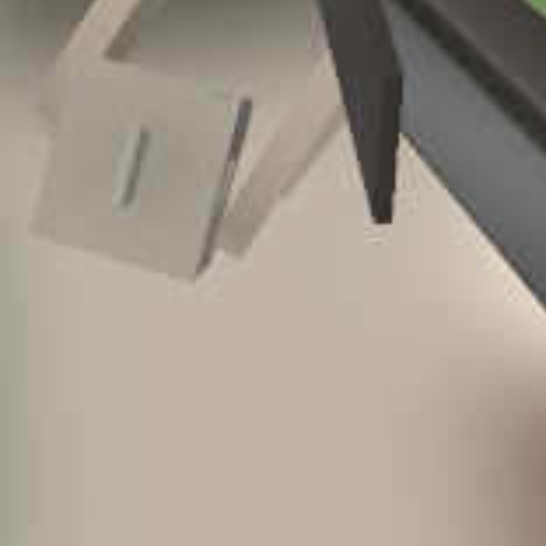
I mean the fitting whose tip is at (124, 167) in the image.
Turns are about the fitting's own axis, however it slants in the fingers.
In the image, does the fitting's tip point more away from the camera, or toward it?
toward
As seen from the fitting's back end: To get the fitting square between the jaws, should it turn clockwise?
no
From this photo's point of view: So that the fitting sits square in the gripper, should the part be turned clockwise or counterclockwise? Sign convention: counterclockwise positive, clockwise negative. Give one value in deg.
-17
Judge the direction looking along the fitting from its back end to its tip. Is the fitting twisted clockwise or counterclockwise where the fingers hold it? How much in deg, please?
17° clockwise
